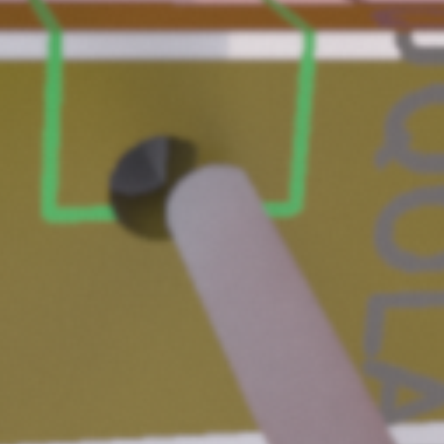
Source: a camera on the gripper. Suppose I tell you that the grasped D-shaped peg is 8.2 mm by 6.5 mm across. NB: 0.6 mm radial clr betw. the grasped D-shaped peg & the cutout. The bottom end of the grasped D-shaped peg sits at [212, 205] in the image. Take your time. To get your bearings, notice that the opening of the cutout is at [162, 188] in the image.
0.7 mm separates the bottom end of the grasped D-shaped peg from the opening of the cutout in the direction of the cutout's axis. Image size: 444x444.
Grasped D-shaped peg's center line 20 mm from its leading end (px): [281, 340]
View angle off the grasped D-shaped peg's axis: 34°
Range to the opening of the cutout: 13.1 cm
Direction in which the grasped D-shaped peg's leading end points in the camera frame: [-0.21, -0.41, 0.89]
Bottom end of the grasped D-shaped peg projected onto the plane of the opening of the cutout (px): [210, 202]

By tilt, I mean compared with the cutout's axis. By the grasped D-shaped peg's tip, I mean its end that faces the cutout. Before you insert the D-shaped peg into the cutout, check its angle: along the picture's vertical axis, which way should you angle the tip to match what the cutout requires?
Down

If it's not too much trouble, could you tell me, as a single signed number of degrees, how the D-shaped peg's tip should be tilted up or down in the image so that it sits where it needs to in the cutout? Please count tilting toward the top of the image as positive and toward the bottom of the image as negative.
-9°

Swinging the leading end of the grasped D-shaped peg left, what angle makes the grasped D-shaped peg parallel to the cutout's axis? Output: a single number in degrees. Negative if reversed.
-1

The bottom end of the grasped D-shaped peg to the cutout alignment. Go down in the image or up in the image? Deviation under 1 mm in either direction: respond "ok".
Up
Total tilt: 9°
